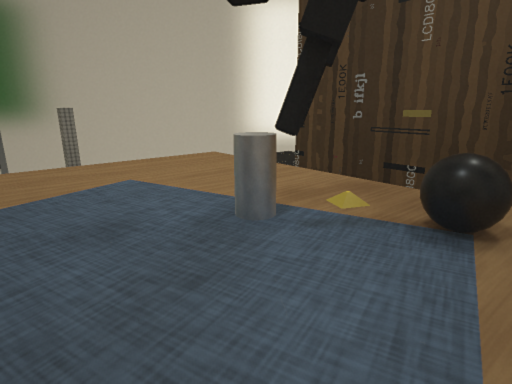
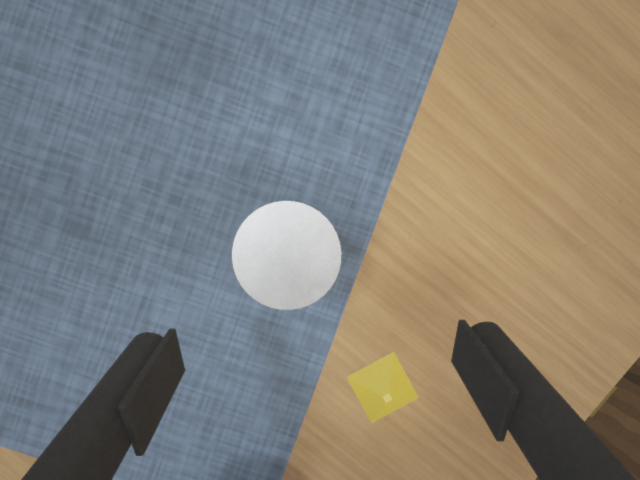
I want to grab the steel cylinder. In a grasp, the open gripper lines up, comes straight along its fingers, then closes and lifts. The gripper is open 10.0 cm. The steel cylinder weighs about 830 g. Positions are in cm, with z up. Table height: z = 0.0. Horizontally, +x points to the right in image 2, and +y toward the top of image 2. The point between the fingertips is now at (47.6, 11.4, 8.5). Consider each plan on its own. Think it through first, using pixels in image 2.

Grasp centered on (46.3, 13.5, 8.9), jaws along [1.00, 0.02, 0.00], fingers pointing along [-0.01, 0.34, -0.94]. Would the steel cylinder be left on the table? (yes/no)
Open fingertips: (139, 294) and (425, 286)
Their height above the table: 8.9 cm
Way in: clear.
Between the pads: nothing. They close 0.6 cm short of it.
Answer: yes

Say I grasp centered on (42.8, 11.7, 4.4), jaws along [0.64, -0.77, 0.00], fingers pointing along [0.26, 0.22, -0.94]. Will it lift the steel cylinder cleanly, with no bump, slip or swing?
Open fingertips: (153, 230) and (285, 383)
Their height above the table: 4.4 cm
Way in: clear.
Between the pads: nothing. They close 1.8 cm to the side of it.
Answer: No

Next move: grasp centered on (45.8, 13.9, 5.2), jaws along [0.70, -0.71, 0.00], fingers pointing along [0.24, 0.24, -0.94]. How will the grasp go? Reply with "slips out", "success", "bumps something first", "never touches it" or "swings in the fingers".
Open fingertips: (202, 189) and (353, 340)
Their height above the table: 5.2 cm
Way in: clear.
The fingers overlap it by 3.0 cm from their tips.
Width at the pads: 4.0 cm
Once gripped, the pads press on it about 5° from head-on.
Weight: about 830 g
Center of mass: (293, 248)
The pads can hold that.
Answer: success

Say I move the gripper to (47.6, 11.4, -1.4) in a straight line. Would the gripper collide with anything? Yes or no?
Path of the gripper's tip: (318, 345) to (316, 290)
Height above the table: 8.5 cm to -1.4 cm
After 8.2 cm, a finger hits the table at (397, 306).
Answer: Yes

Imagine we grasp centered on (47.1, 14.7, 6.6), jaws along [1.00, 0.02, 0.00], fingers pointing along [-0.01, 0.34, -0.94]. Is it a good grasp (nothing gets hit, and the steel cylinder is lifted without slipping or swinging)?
Open fingertips: (188, 255) and (425, 249)
Their height above the table: 6.6 cm
Way in: clear.
The fingers overlap it by 1.8 cm from their tips.
Width at the pads: 4.2 cm
Once gripped, the pads press on it head-on.
Weight: about 830 g
Center of mass: (293, 248)
The pads can hold that.
Answer: Yes.

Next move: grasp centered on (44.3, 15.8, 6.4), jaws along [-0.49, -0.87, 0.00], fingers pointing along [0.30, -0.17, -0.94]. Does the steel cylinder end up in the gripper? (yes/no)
Open fingertips: (184, 327) and (298, 121)
Their height above the table: 6.4 cm
Way in: clear.
The fingers overlap it by 1.3 cm from their tips.
They meet a corner or a slope.
That's too steep for friction to hold.
Answer: no

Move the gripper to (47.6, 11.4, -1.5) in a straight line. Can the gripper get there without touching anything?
Path of the gripper's tip: (318, 345) to (316, 290)
Height above the table: 8.5 cm to -1.5 cm
After 8.2 cm, a finger hits the table at (396, 306).
Answer: No

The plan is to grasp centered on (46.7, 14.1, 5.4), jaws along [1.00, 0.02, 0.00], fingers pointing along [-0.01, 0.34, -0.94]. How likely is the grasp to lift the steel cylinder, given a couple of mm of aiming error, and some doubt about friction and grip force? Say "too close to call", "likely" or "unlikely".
Open fingertips: (189, 265) and (406, 259)
Their height above the table: 5.4 cm
Way in: clear.
The fingers overlap it by 2.9 cm from their tips.
Width at the pads: 4.1 cm
Once gripped, the pads press on it head-on.
Weight: about 830 g
Center of mass: (293, 248)
The pads can hold that.
Answer: likely
